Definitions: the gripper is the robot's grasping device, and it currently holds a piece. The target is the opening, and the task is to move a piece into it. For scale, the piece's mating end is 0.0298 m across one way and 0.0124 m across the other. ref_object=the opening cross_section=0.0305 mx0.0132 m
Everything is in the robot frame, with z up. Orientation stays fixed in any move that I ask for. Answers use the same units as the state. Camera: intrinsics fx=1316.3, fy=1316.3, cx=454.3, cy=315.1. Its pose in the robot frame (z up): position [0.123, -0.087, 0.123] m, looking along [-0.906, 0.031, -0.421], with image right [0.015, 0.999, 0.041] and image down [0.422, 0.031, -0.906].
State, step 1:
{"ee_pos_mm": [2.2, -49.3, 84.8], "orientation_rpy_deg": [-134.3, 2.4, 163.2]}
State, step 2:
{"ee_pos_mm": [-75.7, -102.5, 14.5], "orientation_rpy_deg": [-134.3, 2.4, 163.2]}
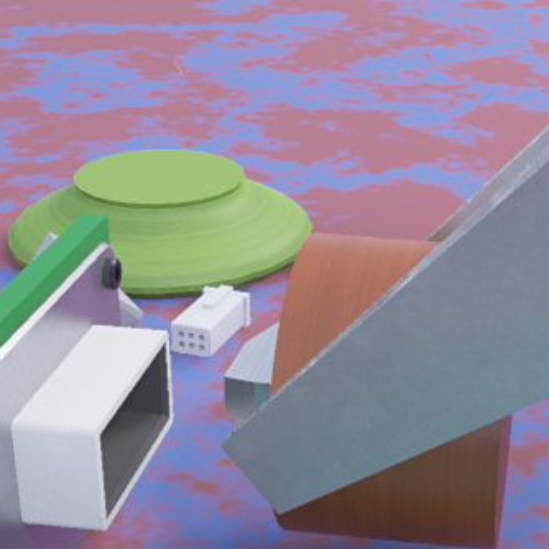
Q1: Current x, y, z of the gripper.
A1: [-75.7, -102.5, 14.5]

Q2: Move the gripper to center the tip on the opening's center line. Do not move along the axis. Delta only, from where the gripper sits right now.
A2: [13.8, -1.7, -3.4]

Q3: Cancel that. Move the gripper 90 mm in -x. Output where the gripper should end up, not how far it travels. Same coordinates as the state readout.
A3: [-165.7, -102.5, 14.5]
